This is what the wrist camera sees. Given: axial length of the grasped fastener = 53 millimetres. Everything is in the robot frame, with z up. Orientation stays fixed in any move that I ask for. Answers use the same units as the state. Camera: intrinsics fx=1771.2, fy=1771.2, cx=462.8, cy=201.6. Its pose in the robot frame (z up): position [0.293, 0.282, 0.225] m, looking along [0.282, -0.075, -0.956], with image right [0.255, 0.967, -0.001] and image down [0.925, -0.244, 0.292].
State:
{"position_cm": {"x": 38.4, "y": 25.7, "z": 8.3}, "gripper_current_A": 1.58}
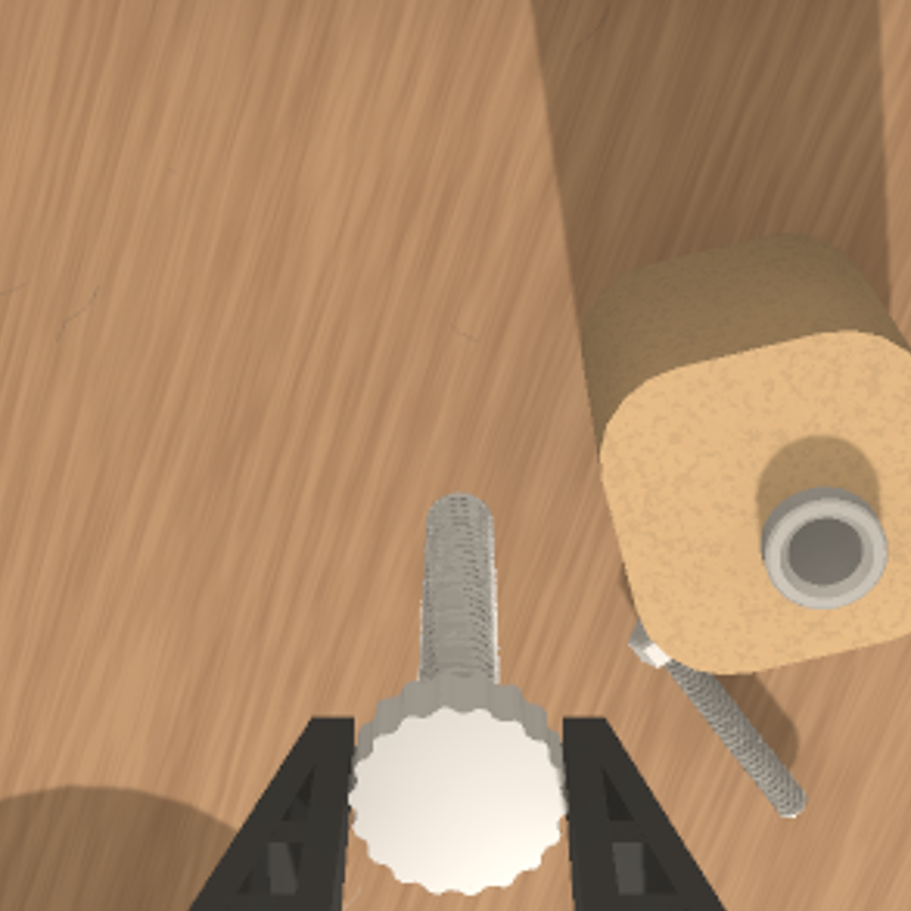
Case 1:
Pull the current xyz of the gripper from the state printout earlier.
{"x": 38.4, "y": 25.7, "z": 8.3}
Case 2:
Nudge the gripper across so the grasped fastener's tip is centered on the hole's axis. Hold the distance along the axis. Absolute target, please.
{"x": 39.9, "y": 29.7, "z": 8.3}
